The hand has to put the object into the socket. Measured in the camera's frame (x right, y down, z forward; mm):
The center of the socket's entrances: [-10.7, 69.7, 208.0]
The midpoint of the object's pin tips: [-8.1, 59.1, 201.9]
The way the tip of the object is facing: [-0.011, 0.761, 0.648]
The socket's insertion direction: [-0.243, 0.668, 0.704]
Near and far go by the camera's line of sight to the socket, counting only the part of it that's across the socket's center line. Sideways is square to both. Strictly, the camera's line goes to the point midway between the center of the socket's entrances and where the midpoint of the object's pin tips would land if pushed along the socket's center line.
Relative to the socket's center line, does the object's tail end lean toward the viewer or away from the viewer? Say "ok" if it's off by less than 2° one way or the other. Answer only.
ok
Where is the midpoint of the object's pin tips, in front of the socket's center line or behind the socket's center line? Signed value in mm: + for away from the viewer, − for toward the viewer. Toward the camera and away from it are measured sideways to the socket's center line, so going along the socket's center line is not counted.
3.1
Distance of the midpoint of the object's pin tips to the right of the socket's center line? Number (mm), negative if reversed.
-1.6
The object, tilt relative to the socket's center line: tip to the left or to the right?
right
